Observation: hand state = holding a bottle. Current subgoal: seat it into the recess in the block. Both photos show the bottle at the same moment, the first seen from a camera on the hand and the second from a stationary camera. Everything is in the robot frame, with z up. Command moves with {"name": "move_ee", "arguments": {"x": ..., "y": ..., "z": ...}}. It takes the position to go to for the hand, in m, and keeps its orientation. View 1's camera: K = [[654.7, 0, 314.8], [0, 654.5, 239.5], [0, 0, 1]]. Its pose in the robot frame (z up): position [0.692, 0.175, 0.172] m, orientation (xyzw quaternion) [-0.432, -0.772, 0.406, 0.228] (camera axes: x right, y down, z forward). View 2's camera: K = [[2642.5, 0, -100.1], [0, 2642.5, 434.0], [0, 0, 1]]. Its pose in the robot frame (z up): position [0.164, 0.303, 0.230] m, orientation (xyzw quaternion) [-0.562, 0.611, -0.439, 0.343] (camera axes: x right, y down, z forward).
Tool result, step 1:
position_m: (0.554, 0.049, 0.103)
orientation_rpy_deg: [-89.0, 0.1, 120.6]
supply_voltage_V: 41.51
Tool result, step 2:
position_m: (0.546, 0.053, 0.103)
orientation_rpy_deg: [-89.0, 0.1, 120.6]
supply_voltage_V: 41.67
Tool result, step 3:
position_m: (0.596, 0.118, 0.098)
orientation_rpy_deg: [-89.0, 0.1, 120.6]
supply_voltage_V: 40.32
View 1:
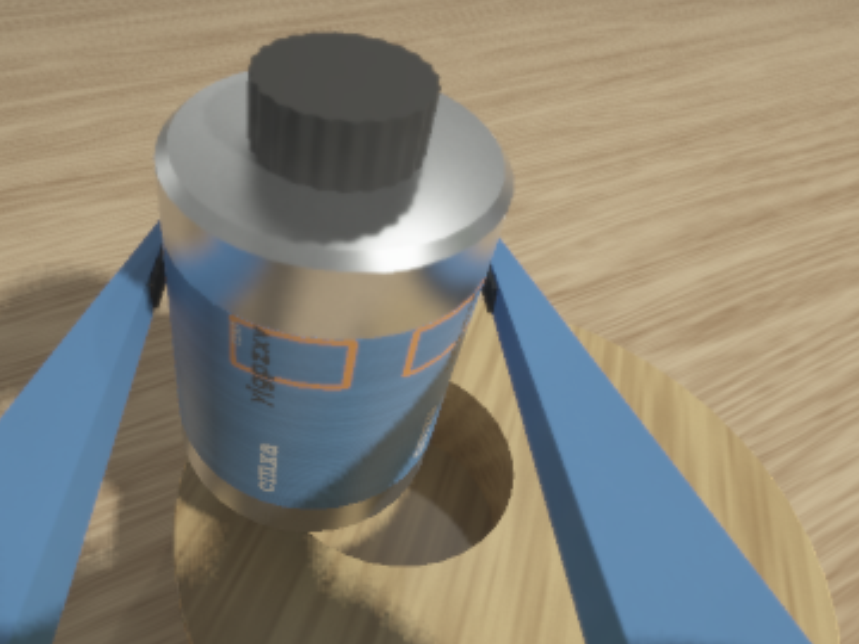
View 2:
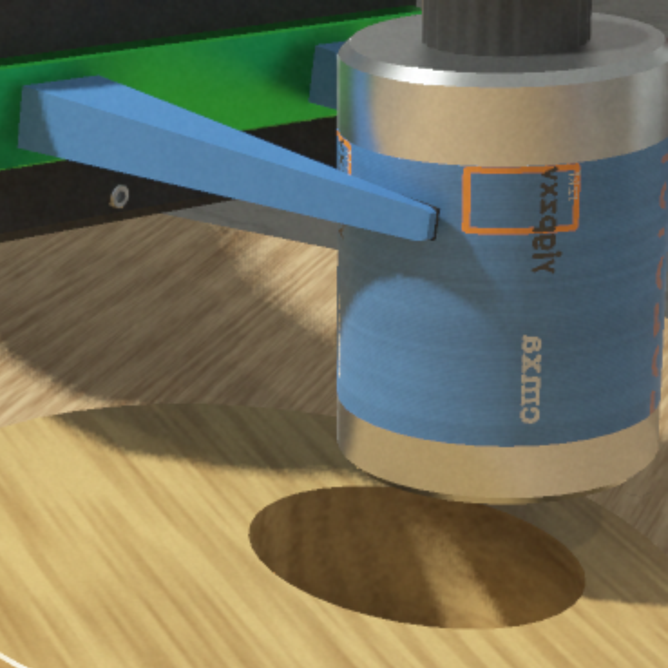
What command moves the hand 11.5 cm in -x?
{"name": "move_ee", "arguments": {"x": 0.481, "y": 0.118, "z": 0.098}}
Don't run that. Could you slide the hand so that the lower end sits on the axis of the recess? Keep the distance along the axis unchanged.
{"name": "move_ee", "arguments": {"x": 0.583, "y": 0.136, "z": 0.098}}
